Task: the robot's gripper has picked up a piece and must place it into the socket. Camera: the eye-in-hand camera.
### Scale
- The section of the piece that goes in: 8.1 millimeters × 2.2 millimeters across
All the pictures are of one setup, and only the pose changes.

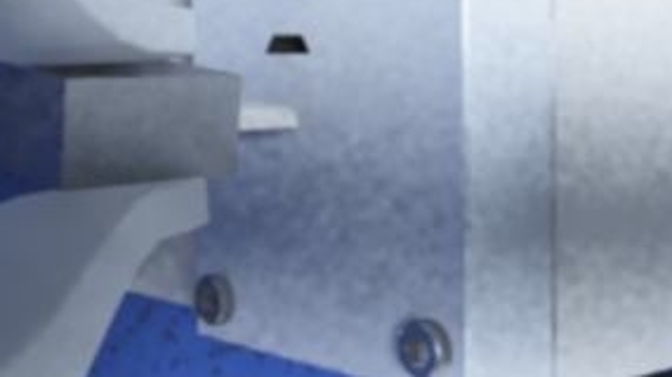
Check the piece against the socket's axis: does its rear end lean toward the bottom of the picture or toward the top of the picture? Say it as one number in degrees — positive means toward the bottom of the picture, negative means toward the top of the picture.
-1
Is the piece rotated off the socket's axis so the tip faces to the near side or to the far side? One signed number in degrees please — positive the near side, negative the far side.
0
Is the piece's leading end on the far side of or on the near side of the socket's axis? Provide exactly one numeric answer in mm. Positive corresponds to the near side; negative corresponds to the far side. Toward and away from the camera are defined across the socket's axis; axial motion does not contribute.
-0.1
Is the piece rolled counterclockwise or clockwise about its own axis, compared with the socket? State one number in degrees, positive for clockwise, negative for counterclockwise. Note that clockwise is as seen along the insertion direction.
6
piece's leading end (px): (281, 113)

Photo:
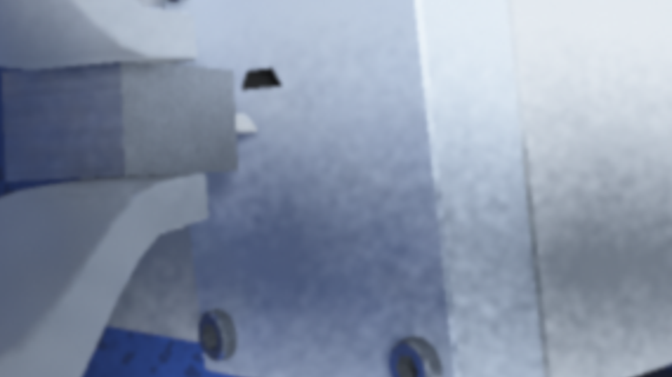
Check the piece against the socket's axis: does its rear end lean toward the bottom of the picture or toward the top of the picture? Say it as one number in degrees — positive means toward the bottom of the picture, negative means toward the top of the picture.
-5
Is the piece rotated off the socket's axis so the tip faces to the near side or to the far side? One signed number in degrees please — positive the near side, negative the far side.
-25
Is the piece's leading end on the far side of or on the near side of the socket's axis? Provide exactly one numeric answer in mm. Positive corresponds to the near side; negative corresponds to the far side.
-3.7
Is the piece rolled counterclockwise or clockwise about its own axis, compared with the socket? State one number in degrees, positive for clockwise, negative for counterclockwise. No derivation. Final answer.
0
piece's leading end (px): (233, 124)
